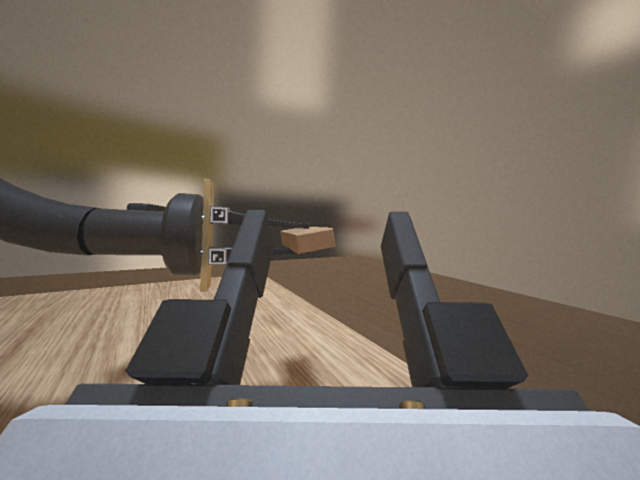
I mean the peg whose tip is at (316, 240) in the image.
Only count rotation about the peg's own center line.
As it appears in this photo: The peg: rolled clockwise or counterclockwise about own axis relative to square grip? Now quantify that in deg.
Counterclockwise, 12°
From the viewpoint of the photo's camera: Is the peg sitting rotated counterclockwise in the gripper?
Yes
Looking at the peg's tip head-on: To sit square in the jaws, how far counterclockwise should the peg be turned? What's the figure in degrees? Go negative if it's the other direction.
-12
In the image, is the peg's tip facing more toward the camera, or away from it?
Toward
